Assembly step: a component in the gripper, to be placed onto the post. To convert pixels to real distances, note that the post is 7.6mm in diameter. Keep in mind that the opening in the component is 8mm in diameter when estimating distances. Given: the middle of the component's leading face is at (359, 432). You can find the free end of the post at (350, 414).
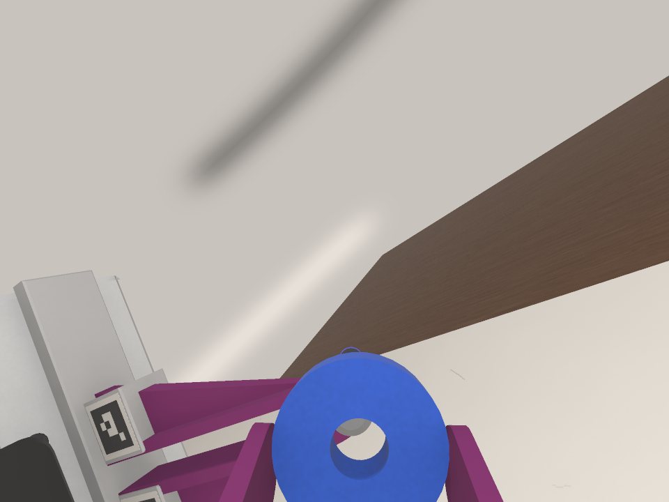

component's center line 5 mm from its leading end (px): (359, 444)
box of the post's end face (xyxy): [335, 398, 365, 430]
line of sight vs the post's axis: 12°
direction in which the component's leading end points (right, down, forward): [0.06, 0.11, 0.99]
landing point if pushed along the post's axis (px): (358, 423)
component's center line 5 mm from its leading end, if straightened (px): (360, 442)

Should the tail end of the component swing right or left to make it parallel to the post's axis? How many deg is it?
right, 1°

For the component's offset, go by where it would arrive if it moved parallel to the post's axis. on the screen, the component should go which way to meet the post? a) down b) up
b
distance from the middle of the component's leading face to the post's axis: 2.0 mm
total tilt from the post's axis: 3°
